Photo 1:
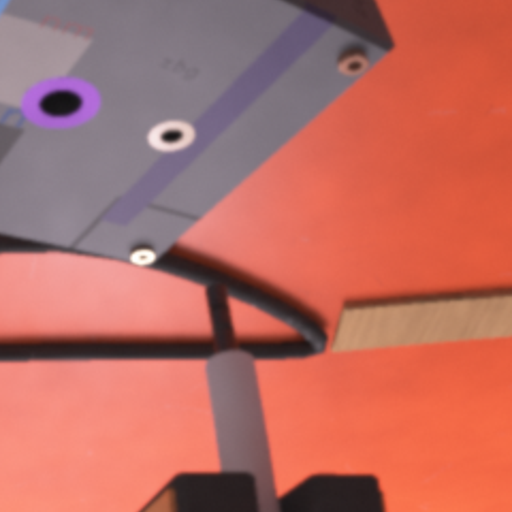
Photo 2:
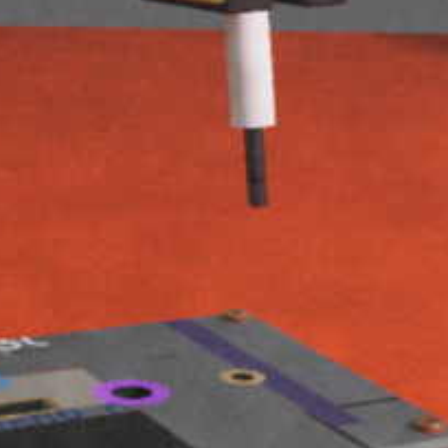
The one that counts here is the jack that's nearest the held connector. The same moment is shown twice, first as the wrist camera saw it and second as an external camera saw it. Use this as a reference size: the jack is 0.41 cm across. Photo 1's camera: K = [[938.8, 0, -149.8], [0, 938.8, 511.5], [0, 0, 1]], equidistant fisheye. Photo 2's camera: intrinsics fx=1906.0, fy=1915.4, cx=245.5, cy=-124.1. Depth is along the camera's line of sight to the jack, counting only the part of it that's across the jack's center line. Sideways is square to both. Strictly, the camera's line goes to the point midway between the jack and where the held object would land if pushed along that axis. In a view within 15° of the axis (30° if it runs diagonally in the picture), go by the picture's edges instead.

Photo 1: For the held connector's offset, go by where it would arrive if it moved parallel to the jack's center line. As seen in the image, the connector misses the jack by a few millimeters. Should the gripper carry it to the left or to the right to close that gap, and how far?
To the left, 2.0 mm
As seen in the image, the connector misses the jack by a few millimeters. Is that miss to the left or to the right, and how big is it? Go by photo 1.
To the right, 2.0 mm
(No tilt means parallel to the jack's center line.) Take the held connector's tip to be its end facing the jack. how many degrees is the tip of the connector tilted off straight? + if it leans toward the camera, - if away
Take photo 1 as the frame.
-7°
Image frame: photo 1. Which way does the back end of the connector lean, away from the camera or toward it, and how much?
Toward the camera, 7 degrees.
